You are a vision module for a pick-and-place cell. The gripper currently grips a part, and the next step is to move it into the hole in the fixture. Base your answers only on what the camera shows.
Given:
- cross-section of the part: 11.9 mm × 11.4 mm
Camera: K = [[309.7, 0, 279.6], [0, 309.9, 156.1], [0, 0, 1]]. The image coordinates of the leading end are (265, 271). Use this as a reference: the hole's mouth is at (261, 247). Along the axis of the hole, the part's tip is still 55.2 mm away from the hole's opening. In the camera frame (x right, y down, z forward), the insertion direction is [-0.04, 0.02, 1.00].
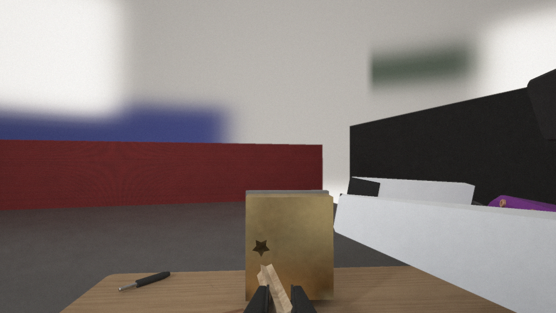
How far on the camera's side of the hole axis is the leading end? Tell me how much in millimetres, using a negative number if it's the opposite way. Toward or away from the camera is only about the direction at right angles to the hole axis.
-0.3

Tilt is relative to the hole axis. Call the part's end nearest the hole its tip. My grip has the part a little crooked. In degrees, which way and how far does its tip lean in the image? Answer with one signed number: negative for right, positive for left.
7°

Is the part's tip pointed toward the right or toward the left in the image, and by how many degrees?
Toward the left, 7°

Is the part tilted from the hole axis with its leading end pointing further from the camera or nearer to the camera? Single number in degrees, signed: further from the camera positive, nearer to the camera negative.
3

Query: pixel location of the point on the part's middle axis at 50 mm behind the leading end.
(277, 302)

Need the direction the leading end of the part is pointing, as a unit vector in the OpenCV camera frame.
[-0.16, 0.06, 0.98]

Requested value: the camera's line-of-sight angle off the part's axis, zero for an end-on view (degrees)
18°

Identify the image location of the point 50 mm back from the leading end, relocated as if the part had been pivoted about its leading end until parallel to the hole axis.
(265, 307)

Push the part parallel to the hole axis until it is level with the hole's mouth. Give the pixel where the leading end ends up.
(266, 248)
